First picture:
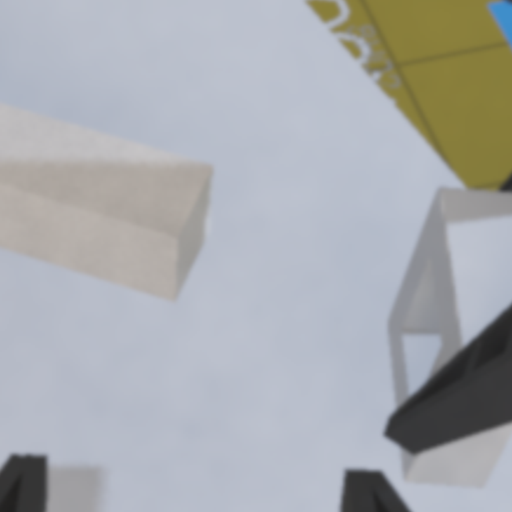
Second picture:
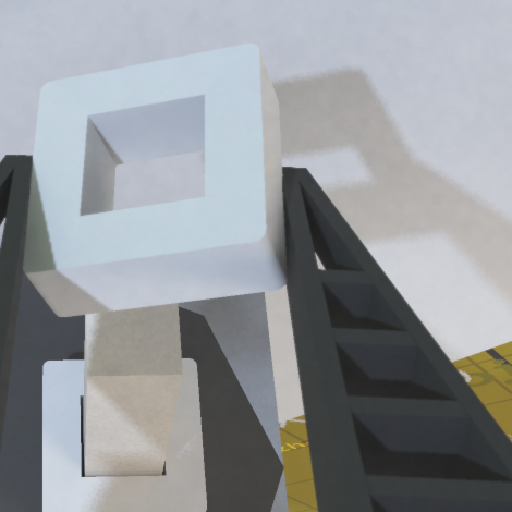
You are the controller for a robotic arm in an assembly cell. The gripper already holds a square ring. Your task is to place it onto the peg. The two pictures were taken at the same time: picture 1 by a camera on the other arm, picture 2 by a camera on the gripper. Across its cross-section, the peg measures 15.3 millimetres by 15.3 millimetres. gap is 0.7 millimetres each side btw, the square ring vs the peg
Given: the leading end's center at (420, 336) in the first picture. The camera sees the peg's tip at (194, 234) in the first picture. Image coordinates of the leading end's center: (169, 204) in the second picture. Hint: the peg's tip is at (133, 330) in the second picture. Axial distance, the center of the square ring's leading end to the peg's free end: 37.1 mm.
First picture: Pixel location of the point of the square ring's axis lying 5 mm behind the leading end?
(453, 339)
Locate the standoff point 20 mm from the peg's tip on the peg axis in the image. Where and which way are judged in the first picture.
(319, 272)
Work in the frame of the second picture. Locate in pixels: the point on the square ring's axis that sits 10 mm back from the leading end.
(147, 162)
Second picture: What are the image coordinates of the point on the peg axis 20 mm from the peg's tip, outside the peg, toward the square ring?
(138, 277)
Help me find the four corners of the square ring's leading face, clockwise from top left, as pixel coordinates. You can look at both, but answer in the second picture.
(70, 132), (278, 95), (288, 289), (53, 319)
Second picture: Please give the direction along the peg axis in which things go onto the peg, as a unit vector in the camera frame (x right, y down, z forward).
[-0.02, 0.55, 0.84]
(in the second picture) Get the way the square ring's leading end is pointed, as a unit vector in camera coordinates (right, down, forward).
[0.34, 0.60, 0.73]
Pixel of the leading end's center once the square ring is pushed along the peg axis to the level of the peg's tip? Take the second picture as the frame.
(154, 314)
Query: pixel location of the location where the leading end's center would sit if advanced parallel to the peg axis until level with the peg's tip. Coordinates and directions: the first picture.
(185, 263)
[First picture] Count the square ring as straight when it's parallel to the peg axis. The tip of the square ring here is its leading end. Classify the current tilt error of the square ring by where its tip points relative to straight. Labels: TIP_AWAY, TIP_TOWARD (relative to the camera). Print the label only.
TIP_TOWARD
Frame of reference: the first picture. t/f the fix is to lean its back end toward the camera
true
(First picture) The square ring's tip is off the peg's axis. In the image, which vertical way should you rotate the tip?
Up
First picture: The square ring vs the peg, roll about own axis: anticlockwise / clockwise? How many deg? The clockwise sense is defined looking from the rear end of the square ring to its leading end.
Clockwise, 3.7°
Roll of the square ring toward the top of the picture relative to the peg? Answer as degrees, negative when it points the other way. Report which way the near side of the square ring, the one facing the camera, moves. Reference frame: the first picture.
+3.7
